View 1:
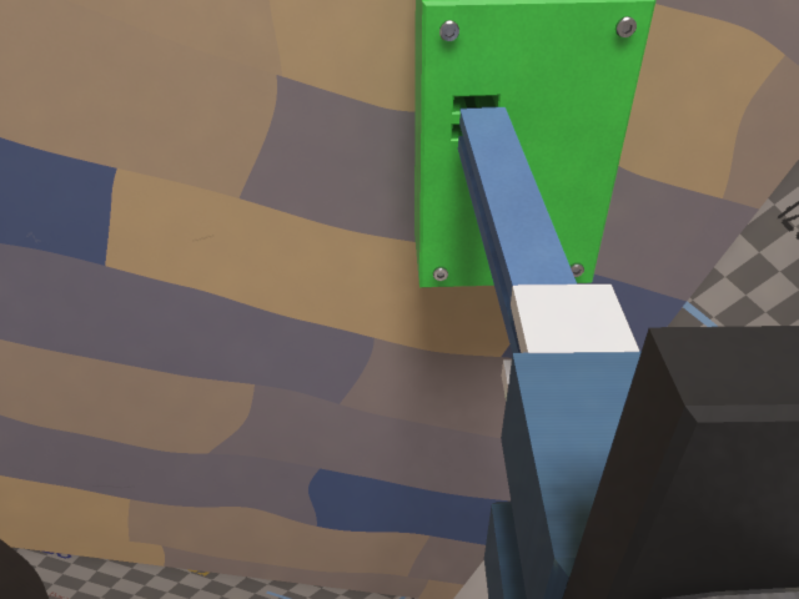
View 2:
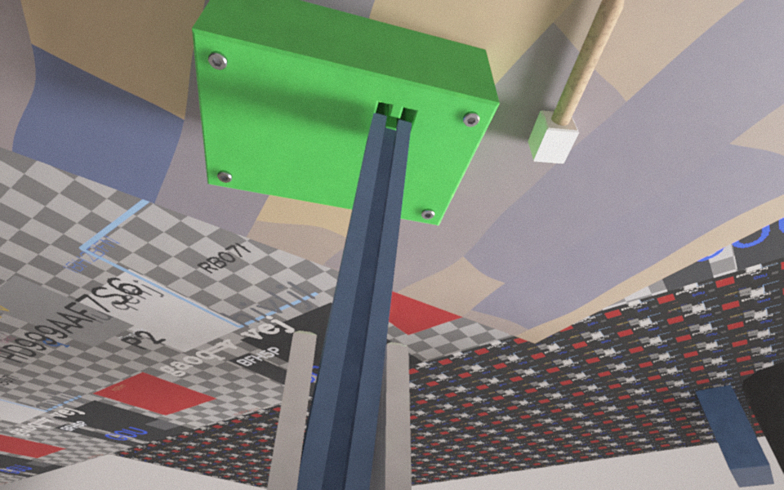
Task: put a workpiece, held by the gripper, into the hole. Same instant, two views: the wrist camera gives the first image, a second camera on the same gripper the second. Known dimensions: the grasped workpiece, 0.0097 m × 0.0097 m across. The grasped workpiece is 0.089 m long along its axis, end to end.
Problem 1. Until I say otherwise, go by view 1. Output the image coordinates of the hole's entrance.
(475, 118)
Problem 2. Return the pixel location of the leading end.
(480, 128)
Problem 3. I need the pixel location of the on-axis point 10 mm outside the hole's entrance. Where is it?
(480, 137)
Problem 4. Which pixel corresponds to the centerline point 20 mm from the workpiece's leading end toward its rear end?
(497, 179)
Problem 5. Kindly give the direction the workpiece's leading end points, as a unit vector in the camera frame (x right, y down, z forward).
[-0.07, -0.69, 0.72]
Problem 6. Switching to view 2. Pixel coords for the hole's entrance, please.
(392, 123)
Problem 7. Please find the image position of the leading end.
(388, 133)
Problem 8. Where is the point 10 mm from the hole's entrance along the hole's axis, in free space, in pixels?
(392, 147)
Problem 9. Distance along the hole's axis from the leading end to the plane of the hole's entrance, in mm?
3.5 mm
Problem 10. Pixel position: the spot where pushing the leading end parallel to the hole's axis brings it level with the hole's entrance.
(388, 125)
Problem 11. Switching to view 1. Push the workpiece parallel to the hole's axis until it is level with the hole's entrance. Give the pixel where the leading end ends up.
(478, 122)
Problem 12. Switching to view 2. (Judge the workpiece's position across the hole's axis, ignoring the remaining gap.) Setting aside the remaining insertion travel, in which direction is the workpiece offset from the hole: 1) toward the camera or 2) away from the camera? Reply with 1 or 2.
2
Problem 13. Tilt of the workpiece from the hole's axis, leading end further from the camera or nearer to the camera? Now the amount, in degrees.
1° nearer
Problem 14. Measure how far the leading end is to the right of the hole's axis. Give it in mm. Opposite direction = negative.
-1.1
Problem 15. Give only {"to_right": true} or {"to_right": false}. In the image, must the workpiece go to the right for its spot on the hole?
{"to_right": true}
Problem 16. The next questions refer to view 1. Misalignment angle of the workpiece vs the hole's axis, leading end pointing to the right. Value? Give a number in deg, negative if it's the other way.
-1
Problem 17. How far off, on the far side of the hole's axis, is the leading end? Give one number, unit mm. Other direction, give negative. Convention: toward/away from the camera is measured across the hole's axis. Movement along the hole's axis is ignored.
1.2
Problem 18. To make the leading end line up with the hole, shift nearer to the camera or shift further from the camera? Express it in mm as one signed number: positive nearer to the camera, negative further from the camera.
1.2
